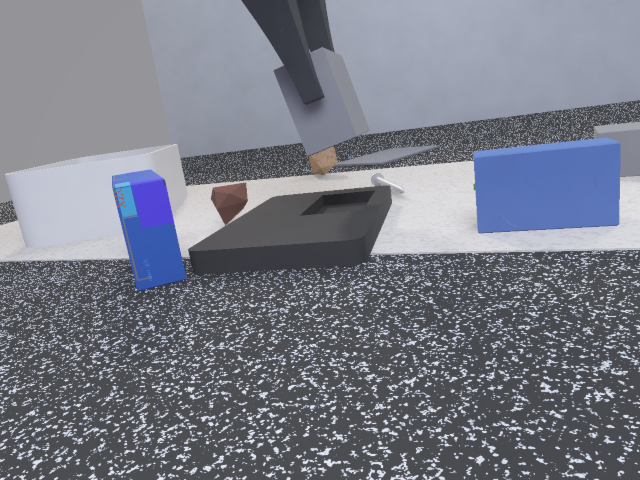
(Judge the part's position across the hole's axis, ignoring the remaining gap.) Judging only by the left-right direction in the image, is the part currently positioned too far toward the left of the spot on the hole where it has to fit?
No

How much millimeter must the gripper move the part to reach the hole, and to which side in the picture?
4 mm to the left

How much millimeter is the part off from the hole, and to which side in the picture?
4 mm to the right

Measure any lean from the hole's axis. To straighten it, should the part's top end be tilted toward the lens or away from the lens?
Toward the lens, 3 degrees.

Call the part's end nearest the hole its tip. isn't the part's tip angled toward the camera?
yes

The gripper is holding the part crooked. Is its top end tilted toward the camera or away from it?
away

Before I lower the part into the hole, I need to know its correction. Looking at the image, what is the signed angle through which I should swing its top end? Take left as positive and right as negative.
-14°

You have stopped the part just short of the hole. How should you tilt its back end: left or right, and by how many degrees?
Right, 14°
